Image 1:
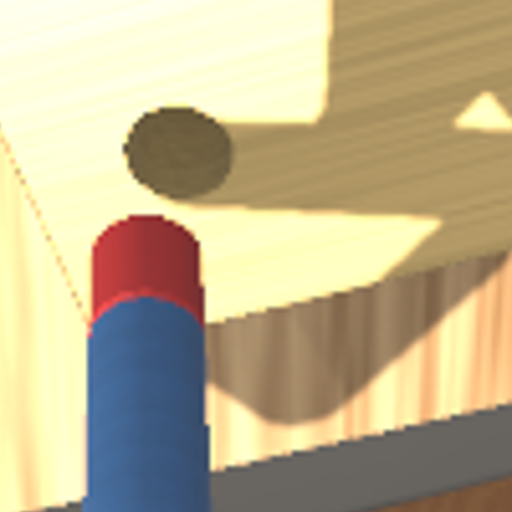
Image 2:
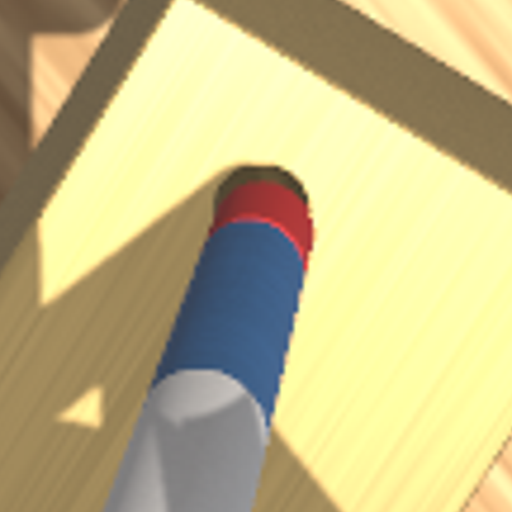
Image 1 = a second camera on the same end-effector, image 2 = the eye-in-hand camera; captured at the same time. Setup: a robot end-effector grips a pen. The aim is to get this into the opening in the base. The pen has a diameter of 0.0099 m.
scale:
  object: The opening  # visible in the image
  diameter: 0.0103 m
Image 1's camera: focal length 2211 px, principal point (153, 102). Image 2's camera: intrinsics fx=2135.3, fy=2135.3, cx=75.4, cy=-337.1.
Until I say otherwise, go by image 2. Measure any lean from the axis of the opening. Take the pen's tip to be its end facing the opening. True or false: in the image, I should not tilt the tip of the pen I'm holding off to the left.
False

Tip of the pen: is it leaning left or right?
Right.

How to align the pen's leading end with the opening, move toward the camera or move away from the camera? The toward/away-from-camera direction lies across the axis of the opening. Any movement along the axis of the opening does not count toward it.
Away
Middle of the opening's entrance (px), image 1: (178, 152)
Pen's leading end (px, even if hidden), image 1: (146, 251)
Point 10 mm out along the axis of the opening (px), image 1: (169, 211)
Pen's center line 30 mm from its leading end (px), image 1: (147, 491)
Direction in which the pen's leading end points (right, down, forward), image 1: [0.00, -0.56, 0.83]
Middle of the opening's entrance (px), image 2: (261, 210)
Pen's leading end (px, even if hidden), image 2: (264, 227)
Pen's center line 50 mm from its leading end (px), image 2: (197, 448)
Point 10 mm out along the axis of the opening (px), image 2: (263, 243)
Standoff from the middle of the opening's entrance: 13 mm
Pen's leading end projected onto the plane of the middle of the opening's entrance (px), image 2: (262, 184)
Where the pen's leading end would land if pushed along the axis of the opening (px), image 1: (160, 171)

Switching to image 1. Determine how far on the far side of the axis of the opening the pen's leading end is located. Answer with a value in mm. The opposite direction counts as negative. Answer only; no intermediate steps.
2

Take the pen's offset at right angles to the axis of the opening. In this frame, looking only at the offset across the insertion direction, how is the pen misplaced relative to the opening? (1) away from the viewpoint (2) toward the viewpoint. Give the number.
1
